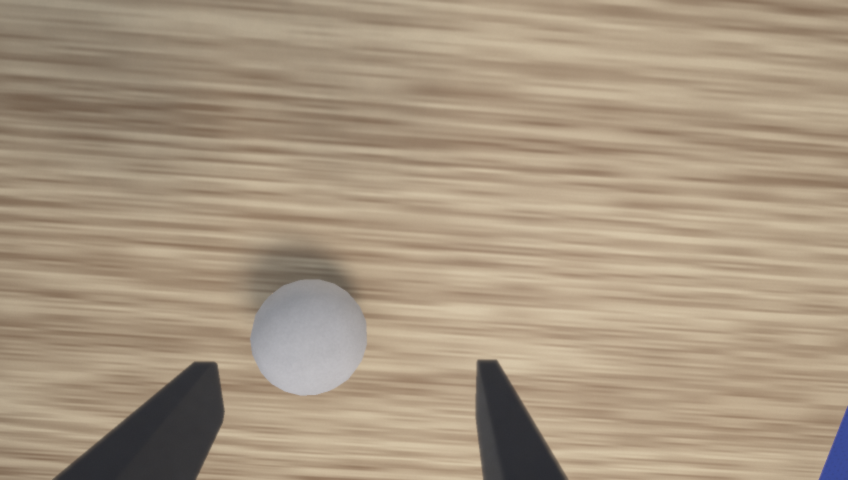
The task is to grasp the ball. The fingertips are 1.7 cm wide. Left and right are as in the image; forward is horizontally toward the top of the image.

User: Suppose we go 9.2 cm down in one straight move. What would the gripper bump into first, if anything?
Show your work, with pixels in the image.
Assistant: Path of the gripper's tip: (348, 387) to (379, 251)
Height above the table: 8.0 cm to -1.2 cm
After 4.9 cm, a finger hits the ball at (276, 316).
Answer: The ball
